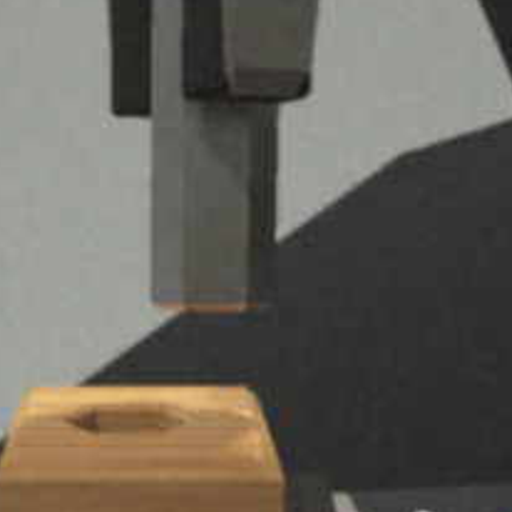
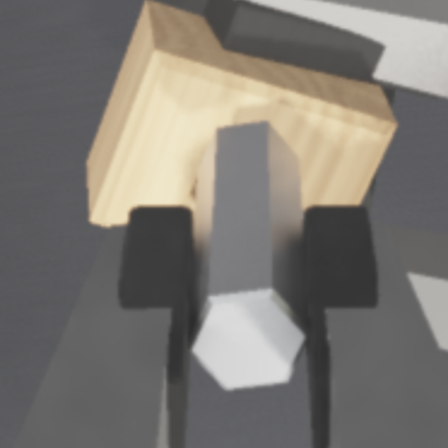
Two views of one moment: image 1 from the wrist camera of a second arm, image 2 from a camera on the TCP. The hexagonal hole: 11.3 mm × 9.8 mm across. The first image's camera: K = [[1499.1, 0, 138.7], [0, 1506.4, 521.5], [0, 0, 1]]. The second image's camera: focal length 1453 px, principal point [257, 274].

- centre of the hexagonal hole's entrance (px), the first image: [127, 419]
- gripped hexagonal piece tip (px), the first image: [212, 308]
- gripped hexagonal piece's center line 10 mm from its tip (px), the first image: [214, 192]
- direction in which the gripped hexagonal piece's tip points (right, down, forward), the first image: [-0.01, 0.98, 0.18]
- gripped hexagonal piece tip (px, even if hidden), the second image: [248, 161]
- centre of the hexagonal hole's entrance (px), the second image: [238, 185]
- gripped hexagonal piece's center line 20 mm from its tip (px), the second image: [248, 250]
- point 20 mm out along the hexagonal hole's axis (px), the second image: [259, 277]
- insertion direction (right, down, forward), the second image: [-0.12, -0.54, 0.84]
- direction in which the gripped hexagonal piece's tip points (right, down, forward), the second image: [-0.01, -0.49, 0.87]
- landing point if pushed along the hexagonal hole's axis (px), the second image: [238, 123]
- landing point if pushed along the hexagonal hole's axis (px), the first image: [210, 411]

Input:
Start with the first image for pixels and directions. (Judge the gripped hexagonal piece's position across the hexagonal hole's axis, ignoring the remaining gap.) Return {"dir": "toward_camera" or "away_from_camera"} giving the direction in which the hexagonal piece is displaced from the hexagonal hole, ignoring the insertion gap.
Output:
{"dir": "away_from_camera"}

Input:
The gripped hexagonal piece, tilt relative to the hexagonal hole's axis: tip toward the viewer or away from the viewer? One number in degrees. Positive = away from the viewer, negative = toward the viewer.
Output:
-7

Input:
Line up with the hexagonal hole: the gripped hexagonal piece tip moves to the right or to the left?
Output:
left

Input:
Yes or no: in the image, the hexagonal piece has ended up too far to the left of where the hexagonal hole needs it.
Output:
No

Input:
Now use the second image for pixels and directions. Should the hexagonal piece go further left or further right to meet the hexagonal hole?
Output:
left

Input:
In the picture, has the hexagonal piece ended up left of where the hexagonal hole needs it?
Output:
No
